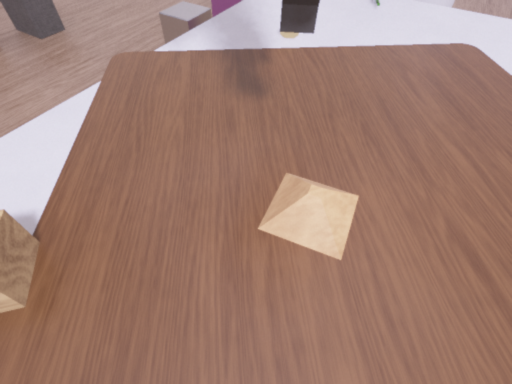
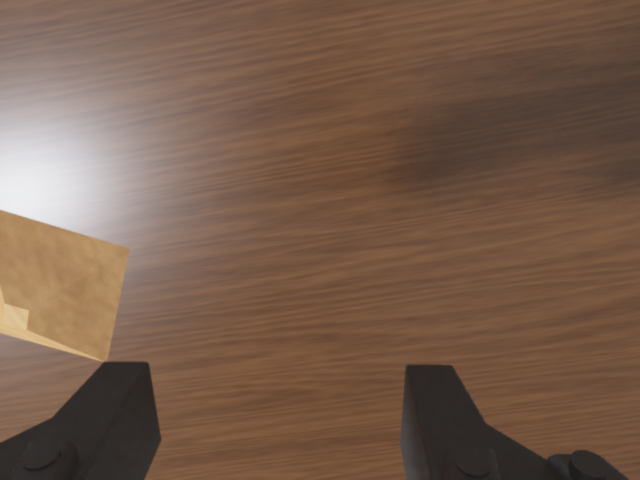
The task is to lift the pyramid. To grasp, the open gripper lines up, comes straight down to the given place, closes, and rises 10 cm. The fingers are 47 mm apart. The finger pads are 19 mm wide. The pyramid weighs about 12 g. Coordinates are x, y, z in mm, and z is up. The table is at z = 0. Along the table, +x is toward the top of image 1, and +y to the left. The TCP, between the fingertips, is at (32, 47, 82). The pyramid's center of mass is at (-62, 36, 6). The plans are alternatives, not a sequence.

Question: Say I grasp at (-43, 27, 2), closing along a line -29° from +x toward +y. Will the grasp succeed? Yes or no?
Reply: No

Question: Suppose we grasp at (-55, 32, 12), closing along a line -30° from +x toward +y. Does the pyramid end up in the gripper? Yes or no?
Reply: No

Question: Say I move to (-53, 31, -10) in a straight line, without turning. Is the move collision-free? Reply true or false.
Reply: false
